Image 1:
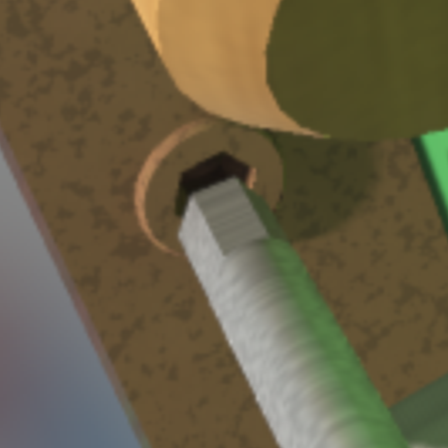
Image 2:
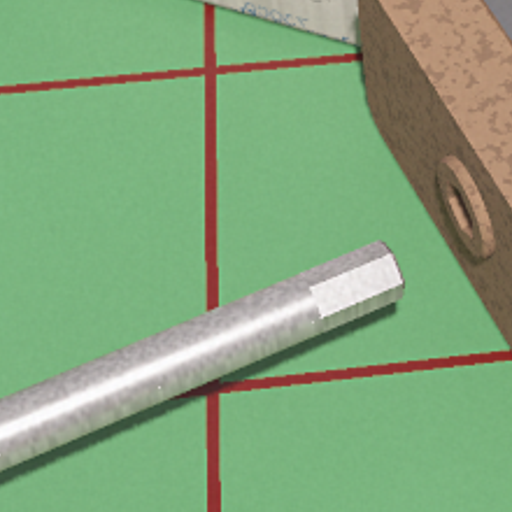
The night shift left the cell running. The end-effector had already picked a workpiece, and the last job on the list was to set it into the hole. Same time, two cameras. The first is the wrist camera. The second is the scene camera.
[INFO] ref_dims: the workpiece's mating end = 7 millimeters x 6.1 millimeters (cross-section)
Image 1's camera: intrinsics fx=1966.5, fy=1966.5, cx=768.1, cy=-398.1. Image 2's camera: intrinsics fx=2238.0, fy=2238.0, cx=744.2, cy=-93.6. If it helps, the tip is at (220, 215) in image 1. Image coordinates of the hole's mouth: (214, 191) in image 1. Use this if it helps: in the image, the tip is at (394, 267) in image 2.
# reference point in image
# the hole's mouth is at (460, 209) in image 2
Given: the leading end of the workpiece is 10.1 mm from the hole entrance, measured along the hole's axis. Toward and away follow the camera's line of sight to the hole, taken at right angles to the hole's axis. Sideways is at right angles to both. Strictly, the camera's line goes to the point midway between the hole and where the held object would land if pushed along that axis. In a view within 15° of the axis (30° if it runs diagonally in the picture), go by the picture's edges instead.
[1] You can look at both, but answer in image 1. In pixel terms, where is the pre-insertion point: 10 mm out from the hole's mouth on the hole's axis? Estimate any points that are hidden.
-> (248, 249)

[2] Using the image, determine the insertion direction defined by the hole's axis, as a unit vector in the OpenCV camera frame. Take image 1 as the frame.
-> [-0.50, -0.22, 0.84]

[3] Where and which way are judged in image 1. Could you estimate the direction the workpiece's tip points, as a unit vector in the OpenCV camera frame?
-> [-0.50, -0.23, 0.84]

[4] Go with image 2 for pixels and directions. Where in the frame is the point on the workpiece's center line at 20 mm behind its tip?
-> (224, 339)

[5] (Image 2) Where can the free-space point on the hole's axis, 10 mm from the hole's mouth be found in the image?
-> (380, 244)

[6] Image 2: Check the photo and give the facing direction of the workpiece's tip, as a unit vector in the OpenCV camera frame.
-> [0.86, -0.33, 0.40]

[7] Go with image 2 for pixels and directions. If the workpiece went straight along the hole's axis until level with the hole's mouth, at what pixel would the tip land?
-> (476, 231)

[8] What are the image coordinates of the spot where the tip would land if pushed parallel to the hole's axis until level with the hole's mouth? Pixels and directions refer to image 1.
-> (188, 156)

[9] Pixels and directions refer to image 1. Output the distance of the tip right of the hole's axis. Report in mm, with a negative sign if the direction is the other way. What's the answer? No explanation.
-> -0.5

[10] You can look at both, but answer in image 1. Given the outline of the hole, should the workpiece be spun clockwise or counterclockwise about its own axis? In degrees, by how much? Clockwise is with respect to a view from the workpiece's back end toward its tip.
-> 7° counterclockwise

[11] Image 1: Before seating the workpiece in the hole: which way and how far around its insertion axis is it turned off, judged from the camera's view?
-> clockwise 7°

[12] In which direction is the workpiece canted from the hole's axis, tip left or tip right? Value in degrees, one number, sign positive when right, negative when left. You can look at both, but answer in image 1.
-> 1

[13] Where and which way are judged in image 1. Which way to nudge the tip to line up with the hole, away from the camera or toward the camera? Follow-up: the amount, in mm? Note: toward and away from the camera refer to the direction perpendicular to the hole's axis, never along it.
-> 4.3 mm away
